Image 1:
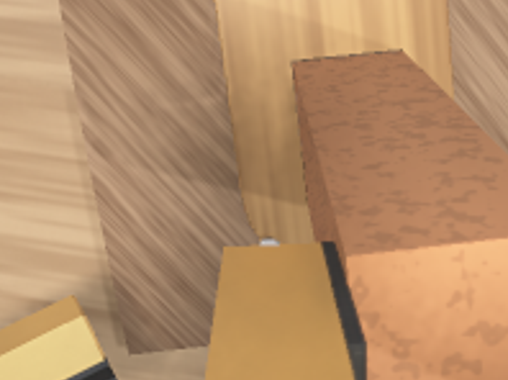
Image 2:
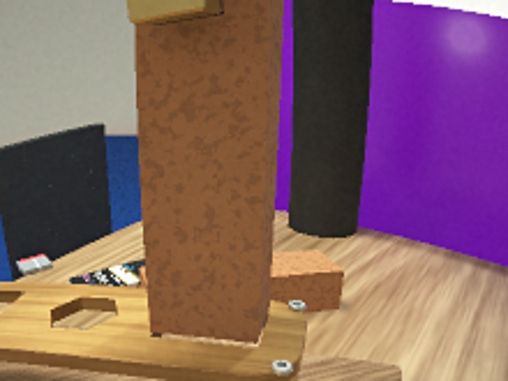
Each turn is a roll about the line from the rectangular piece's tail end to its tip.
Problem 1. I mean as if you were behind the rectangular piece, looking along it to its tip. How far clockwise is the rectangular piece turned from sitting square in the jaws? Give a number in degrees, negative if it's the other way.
-5

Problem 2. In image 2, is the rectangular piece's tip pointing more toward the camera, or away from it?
Away

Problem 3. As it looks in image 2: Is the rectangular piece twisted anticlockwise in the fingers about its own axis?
Yes

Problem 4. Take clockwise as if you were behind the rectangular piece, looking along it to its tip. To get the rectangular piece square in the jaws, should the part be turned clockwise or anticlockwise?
Clockwise

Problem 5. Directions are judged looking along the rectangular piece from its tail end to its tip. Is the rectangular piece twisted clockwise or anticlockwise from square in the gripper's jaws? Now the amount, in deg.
5° anticlockwise
